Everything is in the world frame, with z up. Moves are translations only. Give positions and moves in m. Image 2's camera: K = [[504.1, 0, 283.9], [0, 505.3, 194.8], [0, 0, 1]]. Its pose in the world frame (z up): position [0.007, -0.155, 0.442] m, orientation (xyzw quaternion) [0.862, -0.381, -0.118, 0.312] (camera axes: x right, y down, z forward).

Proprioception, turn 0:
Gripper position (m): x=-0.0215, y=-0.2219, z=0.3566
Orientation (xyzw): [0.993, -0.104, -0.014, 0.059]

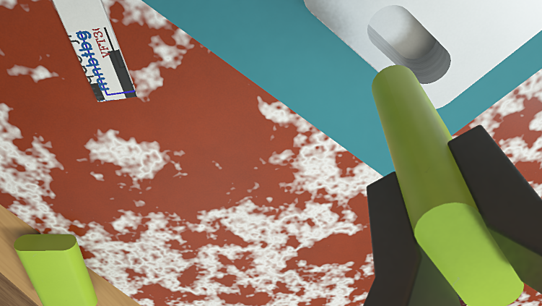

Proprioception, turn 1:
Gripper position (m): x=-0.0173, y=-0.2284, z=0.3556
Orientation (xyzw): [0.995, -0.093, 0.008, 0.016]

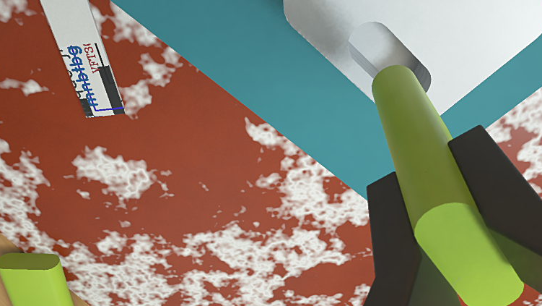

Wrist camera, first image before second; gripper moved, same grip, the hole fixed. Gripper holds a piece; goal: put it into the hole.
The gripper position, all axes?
x=-0.0173, y=-0.2284, z=0.3556

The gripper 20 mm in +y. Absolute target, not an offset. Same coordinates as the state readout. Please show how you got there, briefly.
Now at x=-0.0173, y=-0.2284, z=0.3556
Move by x=0.0000, y=0.0200, z=0.0000
x: -0.0173 + 0.0000 = -0.0173
y: -0.2284 + 0.0200 = -0.2084
z: 0.3556 + 0.0000 = 0.3556
=> x=-0.0173, y=-0.2084, z=0.3556

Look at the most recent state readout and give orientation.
[0.995, -0.093, 0.008, 0.016]

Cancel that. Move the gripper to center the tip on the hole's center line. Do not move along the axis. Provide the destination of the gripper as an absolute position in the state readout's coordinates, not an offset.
x=-0.0173, y=-0.2296, z=0.3556

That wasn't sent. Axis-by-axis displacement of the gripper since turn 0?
x=0.0042, y=-0.0065, z=-0.0010
